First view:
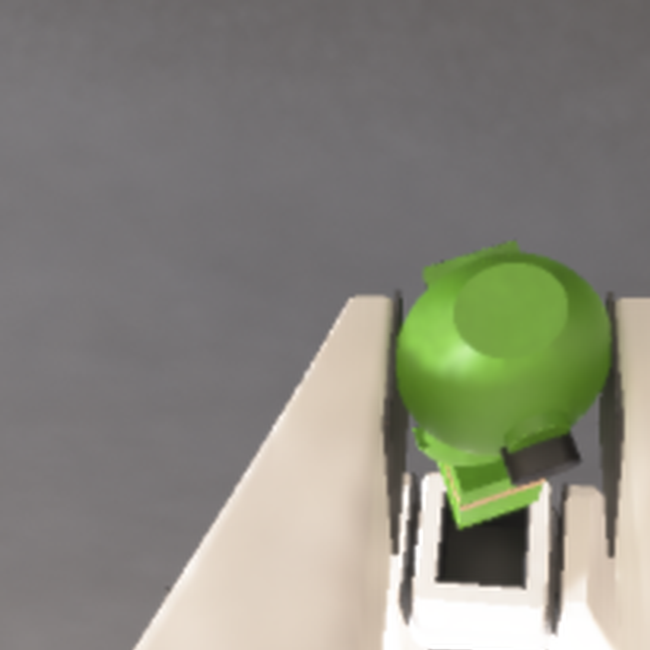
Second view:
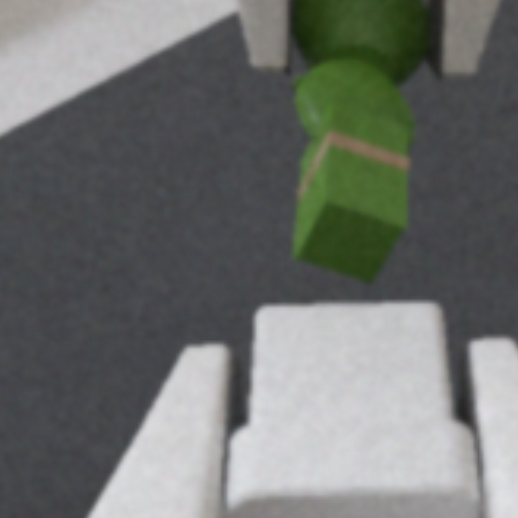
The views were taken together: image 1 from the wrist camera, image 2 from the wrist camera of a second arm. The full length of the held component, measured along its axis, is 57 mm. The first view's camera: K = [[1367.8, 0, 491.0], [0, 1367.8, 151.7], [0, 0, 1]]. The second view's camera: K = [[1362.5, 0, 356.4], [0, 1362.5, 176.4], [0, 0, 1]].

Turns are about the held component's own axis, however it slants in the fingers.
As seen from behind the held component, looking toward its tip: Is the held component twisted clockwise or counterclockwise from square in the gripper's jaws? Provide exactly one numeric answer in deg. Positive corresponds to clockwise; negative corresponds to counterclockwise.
-20
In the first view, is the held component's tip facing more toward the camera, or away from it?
away
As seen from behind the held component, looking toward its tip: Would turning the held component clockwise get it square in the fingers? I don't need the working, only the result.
yes
